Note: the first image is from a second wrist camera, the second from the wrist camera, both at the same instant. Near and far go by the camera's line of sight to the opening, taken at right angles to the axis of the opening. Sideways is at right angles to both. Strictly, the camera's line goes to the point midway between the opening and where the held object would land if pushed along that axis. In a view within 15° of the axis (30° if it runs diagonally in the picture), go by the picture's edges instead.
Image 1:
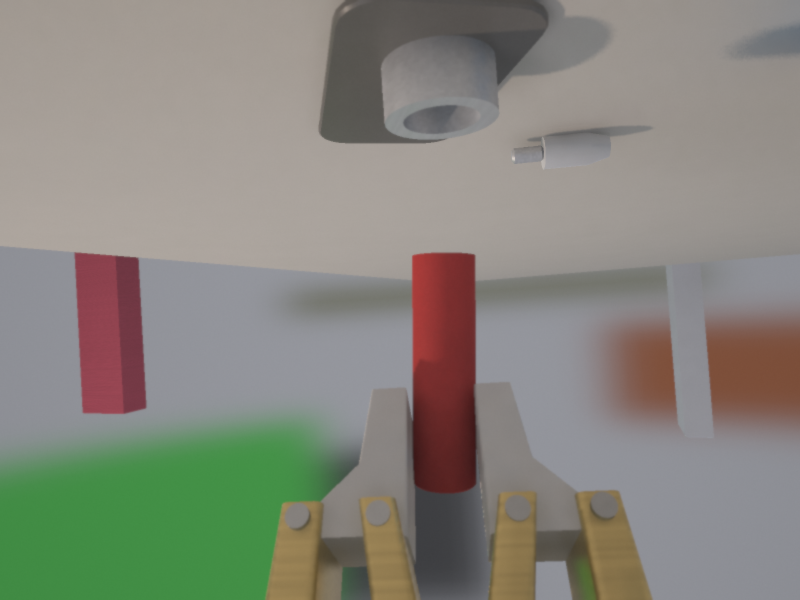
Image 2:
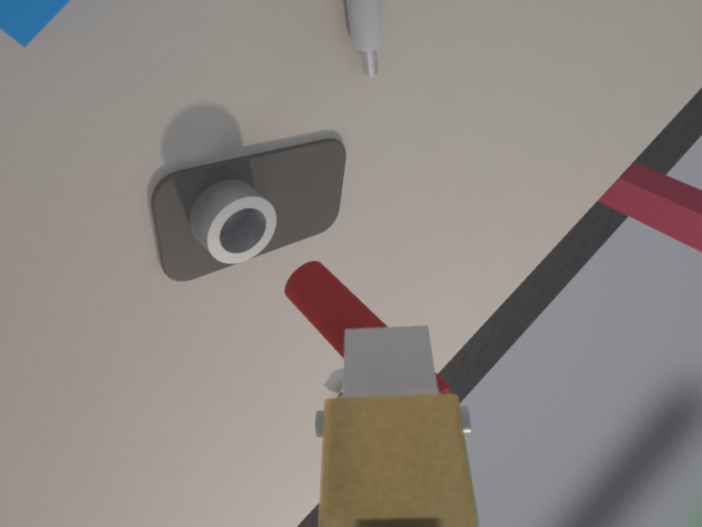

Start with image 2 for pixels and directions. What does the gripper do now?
Tilt the held pipe's tail end 3.4° toward the camera, pivoting on its leading end. Move the held pipe 2.3 mm down in the image and 2.5 mm toward the camera. Then guide it straight in.
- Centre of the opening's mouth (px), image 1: (441, 120)
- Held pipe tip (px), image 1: (443, 255)
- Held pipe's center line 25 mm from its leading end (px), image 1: (444, 363)
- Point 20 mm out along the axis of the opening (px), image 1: (447, 207)
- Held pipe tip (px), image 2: (304, 280)
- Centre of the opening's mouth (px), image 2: (243, 231)
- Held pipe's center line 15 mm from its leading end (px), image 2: (335, 311)
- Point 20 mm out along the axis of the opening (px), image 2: (276, 263)
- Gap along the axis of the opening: 30.7 mm
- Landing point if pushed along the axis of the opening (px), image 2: (252, 230)
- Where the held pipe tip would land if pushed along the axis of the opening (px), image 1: (434, 125)
